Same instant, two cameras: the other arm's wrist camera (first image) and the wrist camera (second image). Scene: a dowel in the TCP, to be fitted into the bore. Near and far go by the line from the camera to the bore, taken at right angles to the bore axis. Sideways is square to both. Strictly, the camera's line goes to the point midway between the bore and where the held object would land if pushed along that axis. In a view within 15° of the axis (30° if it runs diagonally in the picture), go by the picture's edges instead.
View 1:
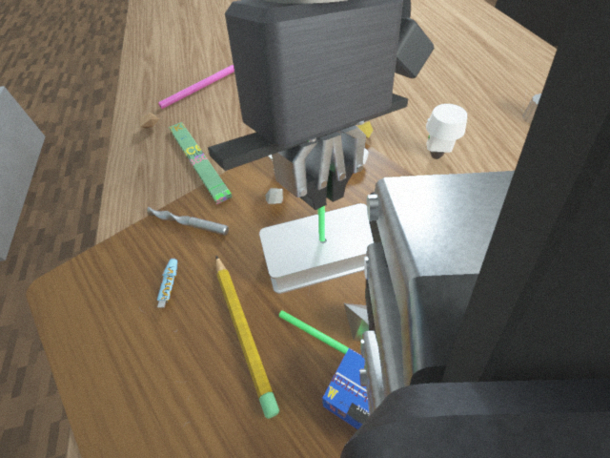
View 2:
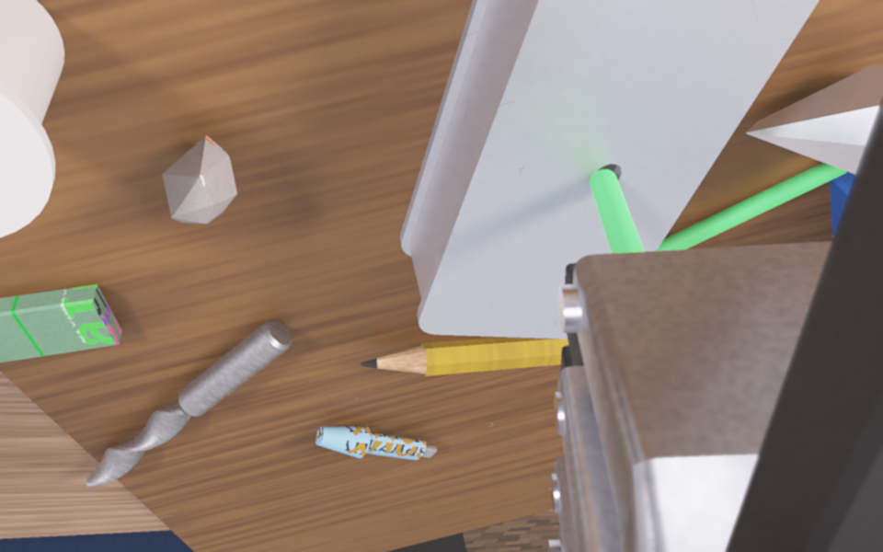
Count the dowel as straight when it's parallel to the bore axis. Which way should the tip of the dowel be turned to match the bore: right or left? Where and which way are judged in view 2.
Left
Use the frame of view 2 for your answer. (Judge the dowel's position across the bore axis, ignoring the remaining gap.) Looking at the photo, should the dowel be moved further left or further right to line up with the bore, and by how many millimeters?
Further right, 1 mm
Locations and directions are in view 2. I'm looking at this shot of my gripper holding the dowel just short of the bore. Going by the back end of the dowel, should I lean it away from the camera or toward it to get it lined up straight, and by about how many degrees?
Away from the camera, 12°
